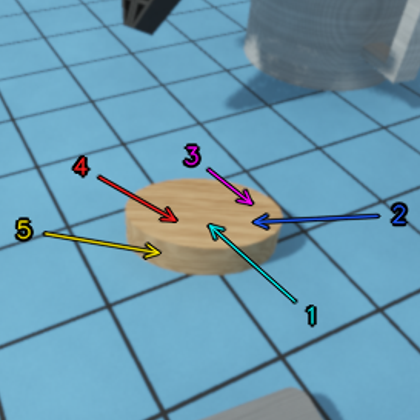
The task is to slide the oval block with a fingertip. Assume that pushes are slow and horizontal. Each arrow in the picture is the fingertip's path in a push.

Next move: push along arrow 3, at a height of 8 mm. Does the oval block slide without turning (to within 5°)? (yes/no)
no
